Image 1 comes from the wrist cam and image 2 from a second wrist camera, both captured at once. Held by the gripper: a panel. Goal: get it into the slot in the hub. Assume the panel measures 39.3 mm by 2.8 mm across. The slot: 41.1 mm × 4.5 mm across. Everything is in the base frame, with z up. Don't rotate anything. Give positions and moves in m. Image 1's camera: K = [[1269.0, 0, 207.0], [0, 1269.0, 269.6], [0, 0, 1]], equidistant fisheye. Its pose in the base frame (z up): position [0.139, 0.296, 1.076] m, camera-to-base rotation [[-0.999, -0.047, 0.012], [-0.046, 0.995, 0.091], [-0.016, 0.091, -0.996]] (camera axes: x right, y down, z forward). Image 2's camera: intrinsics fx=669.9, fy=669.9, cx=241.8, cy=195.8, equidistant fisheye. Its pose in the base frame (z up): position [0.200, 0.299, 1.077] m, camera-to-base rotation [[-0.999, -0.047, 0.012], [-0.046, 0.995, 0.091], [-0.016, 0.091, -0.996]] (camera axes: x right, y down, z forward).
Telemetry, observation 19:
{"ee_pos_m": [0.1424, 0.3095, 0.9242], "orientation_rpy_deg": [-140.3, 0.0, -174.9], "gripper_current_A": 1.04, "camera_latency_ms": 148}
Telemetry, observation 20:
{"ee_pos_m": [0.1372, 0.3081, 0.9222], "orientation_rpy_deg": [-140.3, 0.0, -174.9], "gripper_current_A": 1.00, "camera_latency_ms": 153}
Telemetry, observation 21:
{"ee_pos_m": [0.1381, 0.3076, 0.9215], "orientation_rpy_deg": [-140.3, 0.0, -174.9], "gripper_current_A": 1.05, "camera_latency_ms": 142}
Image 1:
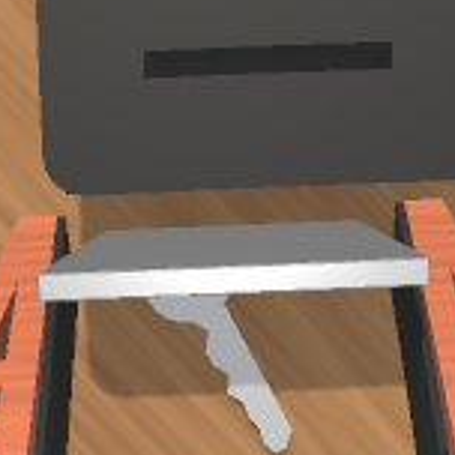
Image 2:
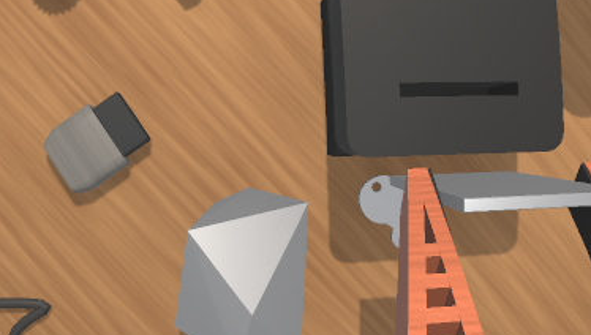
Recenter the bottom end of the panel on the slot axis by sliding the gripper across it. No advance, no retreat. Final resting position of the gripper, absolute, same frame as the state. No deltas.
[0.1333, 0.2791, 0.9215]
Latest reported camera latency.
142 ms
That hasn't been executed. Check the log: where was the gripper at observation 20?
[0.1372, 0.3081, 0.9222]
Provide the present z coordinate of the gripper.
0.9215
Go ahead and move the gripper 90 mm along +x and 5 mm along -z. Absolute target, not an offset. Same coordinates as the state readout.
[0.2281, 0.3076, 0.9165]
